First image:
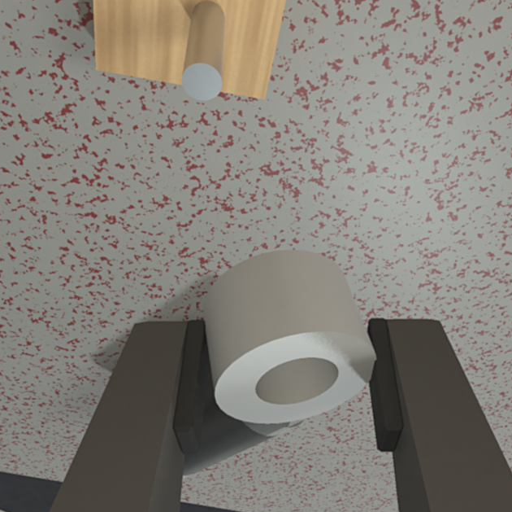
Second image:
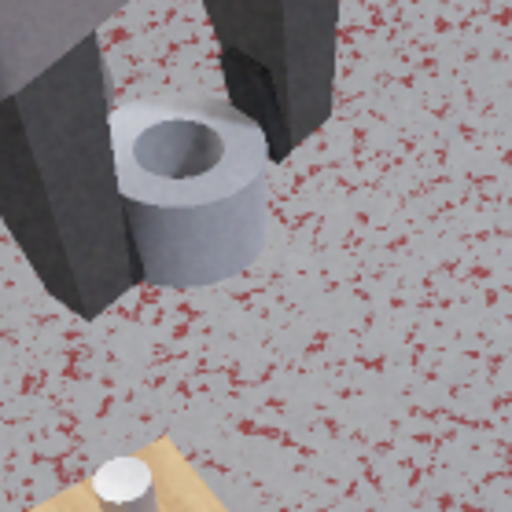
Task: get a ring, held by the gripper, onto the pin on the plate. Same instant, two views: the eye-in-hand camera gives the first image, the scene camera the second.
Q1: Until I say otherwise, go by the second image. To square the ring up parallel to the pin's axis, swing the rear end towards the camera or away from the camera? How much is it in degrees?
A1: towards, 5°

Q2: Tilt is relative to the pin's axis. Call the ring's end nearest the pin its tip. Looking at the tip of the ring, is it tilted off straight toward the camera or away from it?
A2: Toward
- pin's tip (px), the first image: [201, 82]
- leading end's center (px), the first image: [276, 300]
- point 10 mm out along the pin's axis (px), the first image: [199, 111]
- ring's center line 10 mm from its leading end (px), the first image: [291, 360]
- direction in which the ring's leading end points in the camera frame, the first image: [-0.21, -0.72, 0.66]
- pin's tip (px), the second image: [122, 479]
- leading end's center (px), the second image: [182, 231]
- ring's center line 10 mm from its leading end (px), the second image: [179, 169]
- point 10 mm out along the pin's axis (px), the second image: [109, 432]
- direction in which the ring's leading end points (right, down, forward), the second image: [-0.10, 0.71, 0.70]
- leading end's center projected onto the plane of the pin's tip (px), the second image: [233, 459]
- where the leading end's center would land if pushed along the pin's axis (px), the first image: [265, 122]
